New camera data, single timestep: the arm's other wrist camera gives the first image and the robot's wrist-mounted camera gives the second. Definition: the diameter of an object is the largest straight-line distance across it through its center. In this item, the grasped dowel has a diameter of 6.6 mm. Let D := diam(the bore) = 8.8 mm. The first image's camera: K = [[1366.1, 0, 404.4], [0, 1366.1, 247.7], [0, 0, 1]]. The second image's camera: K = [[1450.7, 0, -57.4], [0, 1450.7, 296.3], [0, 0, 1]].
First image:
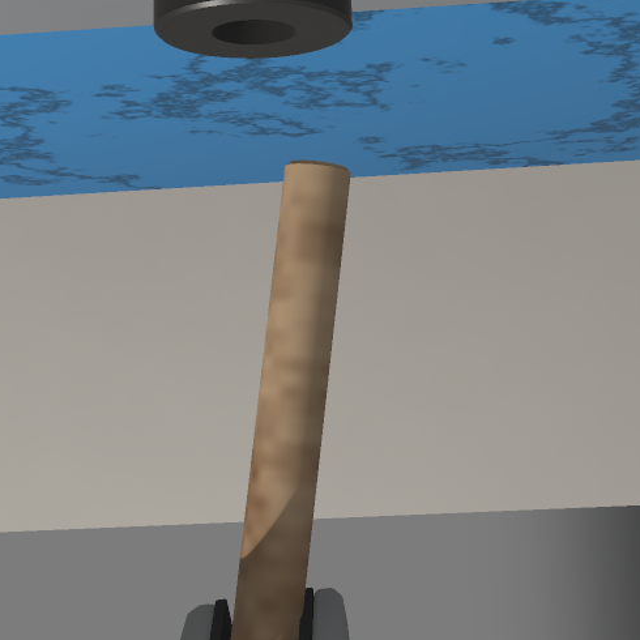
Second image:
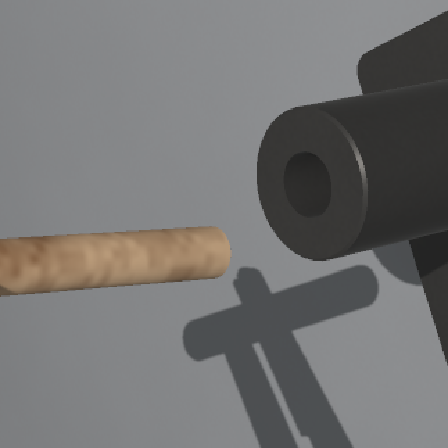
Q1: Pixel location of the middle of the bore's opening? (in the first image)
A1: (254, 32)
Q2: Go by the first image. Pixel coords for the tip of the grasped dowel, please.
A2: (318, 165)
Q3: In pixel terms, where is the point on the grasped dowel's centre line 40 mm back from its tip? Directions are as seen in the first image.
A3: (273, 570)
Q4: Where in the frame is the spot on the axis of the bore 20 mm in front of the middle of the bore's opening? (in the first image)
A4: (260, 224)
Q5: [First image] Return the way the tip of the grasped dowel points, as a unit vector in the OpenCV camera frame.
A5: [0.10, -0.99, 0.11]
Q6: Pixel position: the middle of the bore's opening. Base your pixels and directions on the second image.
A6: (307, 184)
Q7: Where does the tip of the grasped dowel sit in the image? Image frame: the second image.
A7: (214, 252)
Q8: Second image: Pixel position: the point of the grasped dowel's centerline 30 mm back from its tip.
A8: (23, 265)
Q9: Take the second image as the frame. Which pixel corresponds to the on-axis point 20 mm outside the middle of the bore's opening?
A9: (186, 211)
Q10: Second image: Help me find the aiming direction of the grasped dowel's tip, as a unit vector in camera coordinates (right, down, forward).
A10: [0.84, -0.07, 0.54]
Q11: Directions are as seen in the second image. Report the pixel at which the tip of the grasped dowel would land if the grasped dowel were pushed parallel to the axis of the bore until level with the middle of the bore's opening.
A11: (301, 231)
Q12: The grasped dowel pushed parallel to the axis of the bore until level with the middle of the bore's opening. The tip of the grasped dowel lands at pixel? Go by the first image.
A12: (312, 23)
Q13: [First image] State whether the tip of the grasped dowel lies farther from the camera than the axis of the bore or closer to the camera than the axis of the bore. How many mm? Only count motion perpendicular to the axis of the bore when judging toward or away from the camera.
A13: closer, 2.6 mm
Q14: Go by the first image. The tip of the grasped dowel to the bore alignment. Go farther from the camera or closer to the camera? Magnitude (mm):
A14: farther, 2.6 mm
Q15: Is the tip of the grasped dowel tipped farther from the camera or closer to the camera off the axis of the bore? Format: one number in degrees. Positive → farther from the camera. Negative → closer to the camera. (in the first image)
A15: -2
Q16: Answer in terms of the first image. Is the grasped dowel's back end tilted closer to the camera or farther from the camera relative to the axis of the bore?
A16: farther
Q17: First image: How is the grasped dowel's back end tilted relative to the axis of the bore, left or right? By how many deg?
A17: left, 8°
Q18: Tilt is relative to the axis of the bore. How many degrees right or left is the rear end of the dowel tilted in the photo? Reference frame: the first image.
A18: 8° left.
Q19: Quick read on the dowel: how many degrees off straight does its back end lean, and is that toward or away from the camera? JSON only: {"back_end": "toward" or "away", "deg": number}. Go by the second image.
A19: {"back_end": "toward", "deg": 5}
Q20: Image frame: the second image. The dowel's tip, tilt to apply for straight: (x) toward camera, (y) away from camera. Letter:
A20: x
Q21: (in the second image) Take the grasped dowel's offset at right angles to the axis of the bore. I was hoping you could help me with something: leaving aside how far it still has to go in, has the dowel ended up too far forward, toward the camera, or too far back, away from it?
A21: back
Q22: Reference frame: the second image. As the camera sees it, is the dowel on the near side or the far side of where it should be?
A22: the far side
